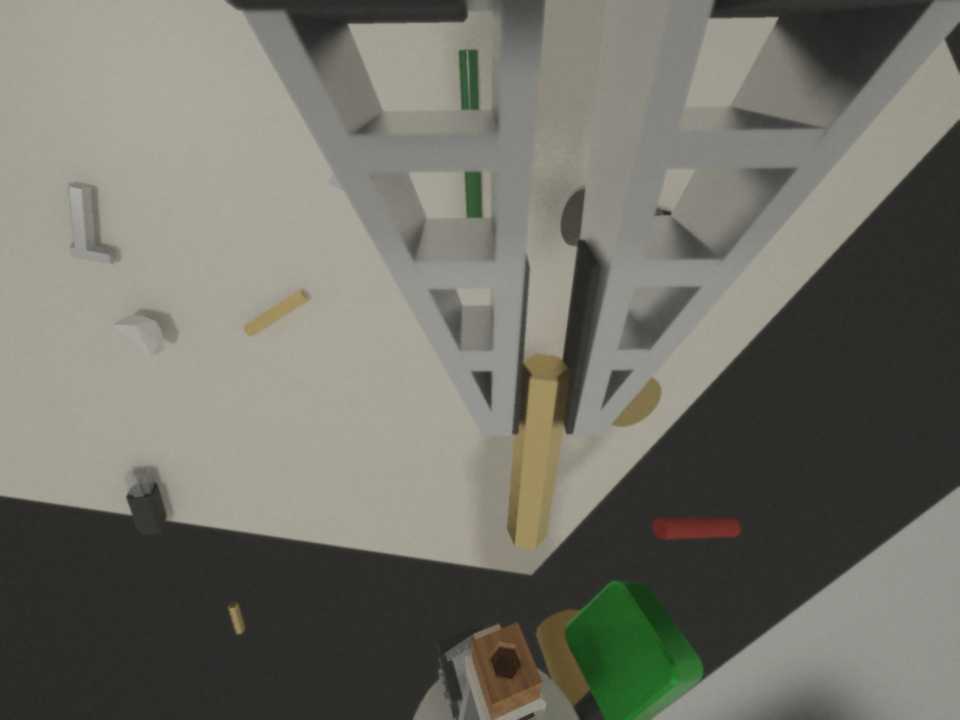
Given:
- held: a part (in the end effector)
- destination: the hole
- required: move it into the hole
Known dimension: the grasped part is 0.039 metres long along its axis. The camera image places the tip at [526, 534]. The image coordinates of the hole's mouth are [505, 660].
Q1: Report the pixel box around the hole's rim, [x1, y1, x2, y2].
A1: [491, 644, 520, 677]
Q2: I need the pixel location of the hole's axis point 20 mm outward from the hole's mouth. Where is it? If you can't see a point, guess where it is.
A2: [508, 625]
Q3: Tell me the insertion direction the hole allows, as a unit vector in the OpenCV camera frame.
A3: [0.00, 0.83, 0.55]
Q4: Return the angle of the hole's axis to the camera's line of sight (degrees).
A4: 21 degrees
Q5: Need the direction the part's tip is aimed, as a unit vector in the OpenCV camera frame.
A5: [-0.01, 0.85, 0.53]
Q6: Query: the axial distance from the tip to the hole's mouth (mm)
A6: 59.1 mm
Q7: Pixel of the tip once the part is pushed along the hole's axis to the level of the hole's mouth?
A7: [512, 665]
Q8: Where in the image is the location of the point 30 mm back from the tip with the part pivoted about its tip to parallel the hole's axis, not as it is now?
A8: [538, 418]
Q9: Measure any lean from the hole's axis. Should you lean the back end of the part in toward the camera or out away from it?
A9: toward
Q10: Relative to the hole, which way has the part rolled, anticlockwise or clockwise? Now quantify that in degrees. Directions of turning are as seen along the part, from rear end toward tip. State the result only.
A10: Clockwise, 1 degree
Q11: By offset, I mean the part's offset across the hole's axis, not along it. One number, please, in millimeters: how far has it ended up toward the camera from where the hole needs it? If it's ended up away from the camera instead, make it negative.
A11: +0.9 mm
